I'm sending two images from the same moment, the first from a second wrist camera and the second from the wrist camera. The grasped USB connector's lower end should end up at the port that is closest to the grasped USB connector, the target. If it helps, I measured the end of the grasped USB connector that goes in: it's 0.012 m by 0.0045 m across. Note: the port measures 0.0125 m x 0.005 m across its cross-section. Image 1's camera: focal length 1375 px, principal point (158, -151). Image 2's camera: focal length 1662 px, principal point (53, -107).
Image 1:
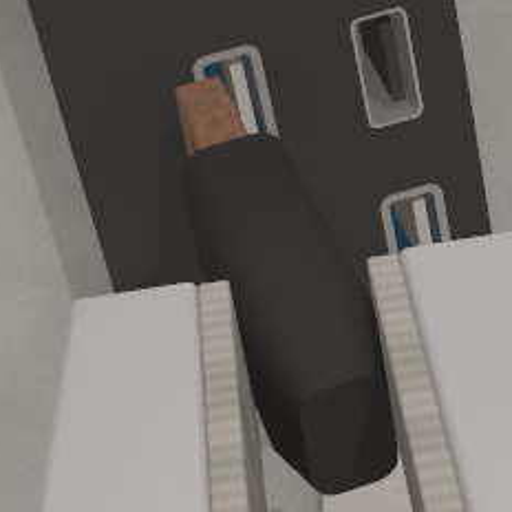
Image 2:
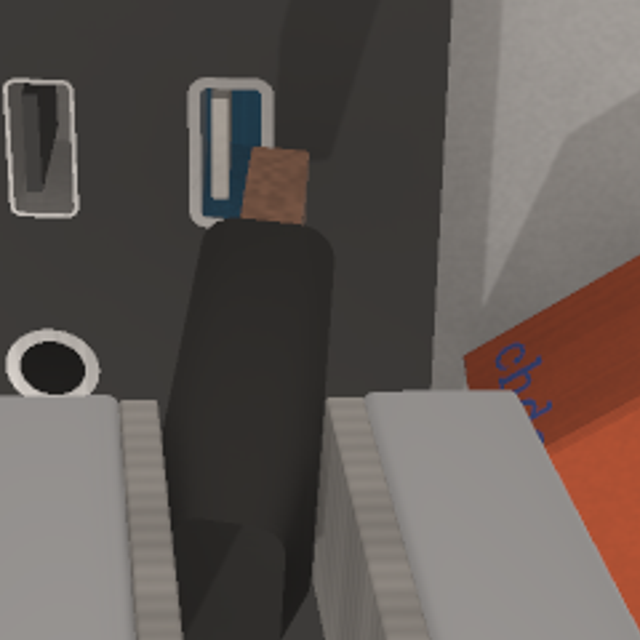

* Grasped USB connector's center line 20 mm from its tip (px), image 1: (266, 258)
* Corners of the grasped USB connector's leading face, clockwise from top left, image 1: (173, 86), (218, 74), (238, 175), (195, 187)
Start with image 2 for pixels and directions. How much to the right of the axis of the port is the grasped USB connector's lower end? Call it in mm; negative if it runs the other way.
3.9
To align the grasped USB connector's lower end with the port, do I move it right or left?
Left
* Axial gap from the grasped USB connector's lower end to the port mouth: 5.1 mm
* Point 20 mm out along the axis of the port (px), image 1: (283, 231)
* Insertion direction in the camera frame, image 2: [0.12, -0.38, 0.92]
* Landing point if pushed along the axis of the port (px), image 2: (277, 177)
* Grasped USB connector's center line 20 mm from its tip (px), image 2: (255, 368)
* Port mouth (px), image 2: (230, 154)
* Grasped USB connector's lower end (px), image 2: (277, 211)
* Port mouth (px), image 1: (237, 110)
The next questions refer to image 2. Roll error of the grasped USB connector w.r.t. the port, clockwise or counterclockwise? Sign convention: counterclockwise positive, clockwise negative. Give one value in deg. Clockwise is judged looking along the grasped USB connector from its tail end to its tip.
-2
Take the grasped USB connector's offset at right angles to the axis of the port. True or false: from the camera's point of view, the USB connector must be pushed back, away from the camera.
False
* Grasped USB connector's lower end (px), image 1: (206, 131)
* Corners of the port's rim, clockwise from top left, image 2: (200, 87), (261, 89), (260, 219), (201, 217)
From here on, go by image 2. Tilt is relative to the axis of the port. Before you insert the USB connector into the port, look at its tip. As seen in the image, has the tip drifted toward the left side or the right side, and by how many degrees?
The right side, 4 degrees
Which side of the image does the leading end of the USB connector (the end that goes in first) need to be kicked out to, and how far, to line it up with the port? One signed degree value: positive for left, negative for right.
4°
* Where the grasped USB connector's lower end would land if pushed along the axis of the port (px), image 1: (197, 103)
